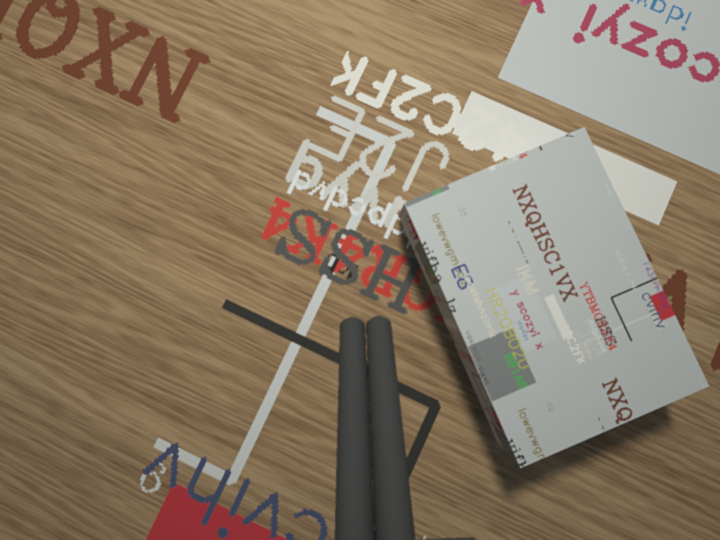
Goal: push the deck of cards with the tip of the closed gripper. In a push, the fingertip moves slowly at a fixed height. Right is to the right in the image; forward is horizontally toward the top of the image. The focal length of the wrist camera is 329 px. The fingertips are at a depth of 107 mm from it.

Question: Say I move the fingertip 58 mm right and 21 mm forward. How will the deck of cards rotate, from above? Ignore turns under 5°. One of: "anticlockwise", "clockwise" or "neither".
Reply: clockwise

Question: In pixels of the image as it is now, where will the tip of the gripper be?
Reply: (542, 265)

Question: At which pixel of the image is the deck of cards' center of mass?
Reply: (538, 292)
